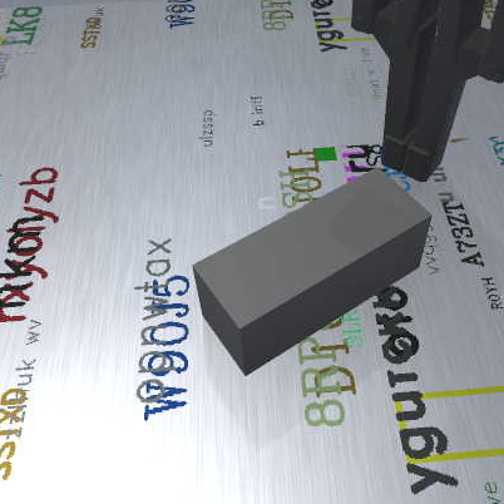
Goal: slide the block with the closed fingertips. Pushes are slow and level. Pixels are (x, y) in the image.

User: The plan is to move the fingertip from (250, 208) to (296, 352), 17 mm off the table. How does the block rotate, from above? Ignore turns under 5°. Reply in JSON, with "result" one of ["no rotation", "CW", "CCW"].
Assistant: {"result": "CCW"}
